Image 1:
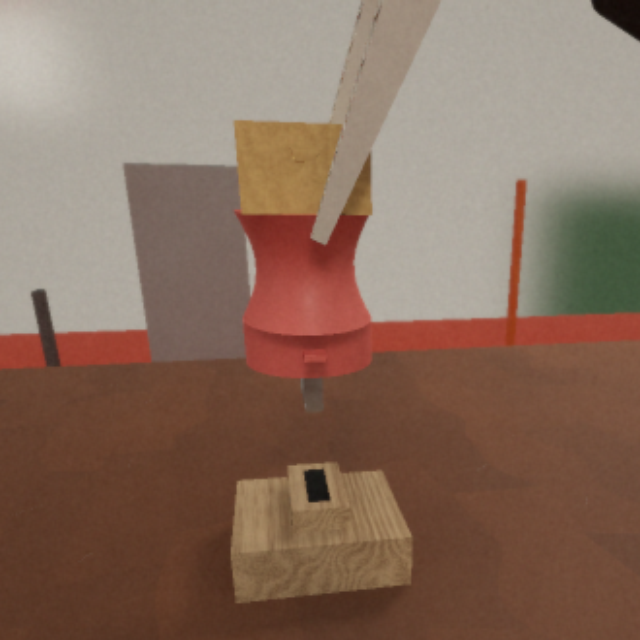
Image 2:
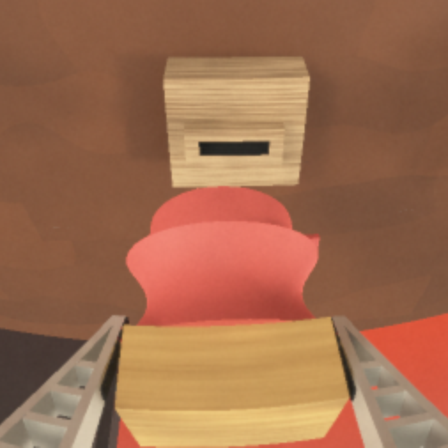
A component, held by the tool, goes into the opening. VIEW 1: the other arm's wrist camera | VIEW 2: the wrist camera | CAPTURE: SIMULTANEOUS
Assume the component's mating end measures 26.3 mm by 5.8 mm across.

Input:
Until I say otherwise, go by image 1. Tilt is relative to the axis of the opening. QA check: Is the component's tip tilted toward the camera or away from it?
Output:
The tip is tilted 2° away from the camera.
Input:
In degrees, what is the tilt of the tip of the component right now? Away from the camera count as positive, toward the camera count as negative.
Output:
+2°
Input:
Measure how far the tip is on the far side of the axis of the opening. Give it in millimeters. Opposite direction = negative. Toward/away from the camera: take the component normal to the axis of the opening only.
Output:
+6
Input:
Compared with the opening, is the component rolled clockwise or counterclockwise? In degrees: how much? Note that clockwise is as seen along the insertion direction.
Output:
0 degrees
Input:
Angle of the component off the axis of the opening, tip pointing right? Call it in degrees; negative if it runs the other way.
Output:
0
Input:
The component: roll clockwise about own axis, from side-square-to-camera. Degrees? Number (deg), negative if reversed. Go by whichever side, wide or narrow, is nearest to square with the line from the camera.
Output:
-3
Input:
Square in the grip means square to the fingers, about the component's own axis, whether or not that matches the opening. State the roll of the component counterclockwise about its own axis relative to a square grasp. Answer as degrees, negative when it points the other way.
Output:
0
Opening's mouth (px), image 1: [316, 484]
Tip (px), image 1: [311, 400]
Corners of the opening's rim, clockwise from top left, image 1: [303, 470], [323, 468], [331, 500], [308, 502]
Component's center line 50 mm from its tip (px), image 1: [304, 244]
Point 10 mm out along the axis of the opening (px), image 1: [315, 458]
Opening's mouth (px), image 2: [234, 148]
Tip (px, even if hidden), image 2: [219, 200]
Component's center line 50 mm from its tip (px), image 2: [226, 325]
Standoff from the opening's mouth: 29 mm
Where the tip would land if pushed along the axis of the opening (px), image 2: [219, 148]
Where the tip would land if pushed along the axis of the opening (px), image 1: [315, 478]
